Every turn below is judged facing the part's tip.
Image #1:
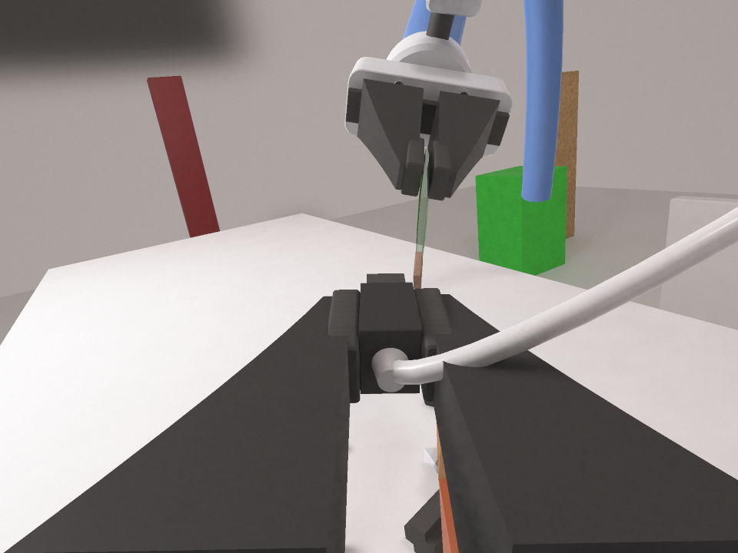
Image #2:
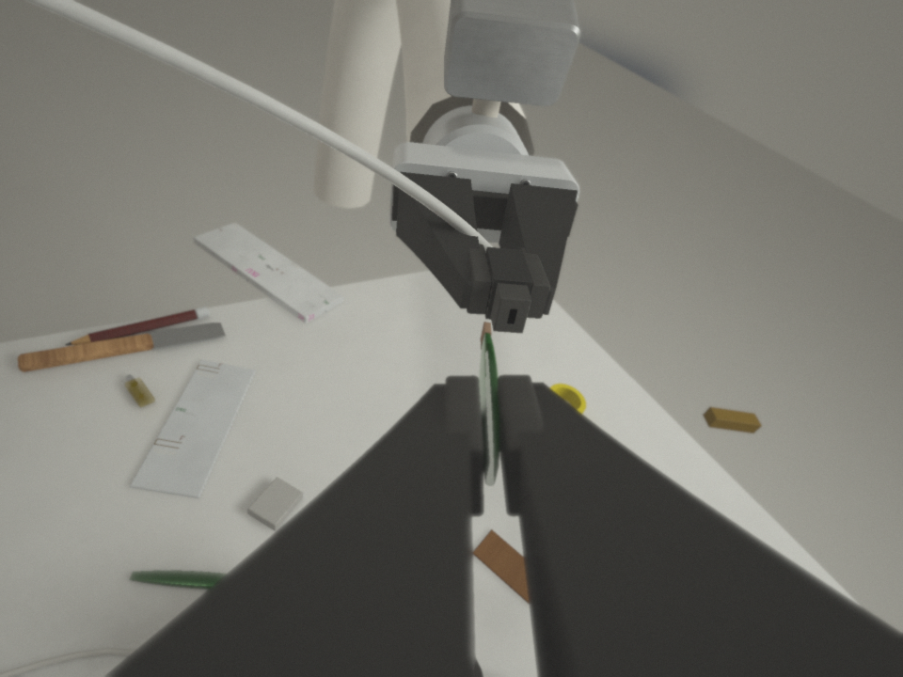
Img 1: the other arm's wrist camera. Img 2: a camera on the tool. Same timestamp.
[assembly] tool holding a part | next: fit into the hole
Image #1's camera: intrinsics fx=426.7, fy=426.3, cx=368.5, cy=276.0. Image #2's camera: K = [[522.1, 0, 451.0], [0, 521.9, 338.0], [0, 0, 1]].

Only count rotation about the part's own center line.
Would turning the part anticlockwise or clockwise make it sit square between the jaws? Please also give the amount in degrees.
Clockwise, 12°

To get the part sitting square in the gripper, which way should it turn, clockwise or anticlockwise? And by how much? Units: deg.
Clockwise, 12°
